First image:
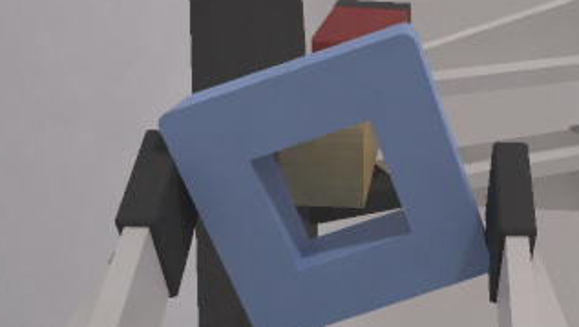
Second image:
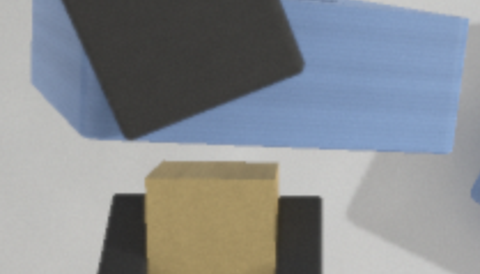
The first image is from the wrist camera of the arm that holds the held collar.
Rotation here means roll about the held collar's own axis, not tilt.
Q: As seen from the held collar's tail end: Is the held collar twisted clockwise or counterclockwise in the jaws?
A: counterclockwise

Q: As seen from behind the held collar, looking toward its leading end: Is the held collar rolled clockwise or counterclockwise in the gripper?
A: counterclockwise

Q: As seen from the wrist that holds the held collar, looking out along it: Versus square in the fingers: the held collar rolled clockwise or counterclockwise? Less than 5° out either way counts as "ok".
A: counterclockwise

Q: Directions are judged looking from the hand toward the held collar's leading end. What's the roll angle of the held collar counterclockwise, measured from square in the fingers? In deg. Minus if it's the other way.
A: +21
